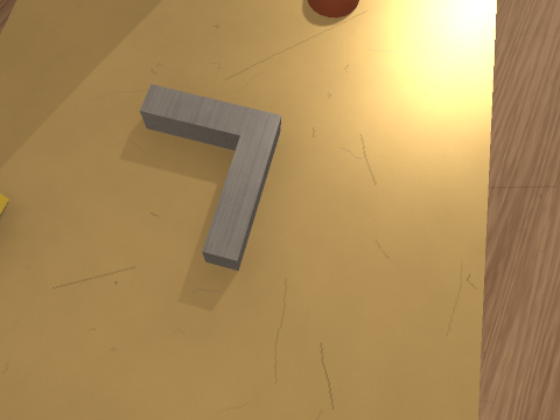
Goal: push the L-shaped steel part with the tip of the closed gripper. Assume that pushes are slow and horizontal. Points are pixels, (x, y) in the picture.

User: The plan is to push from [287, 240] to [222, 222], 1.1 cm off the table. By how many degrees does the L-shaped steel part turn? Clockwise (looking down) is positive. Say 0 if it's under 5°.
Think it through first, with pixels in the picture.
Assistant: In the picture, it goes mostly left.
The center of mass is at [224, 158].
The push's line passes below the center of mass.
Pushing left, below the center of mass, turns it clockwise.
Answer: 18
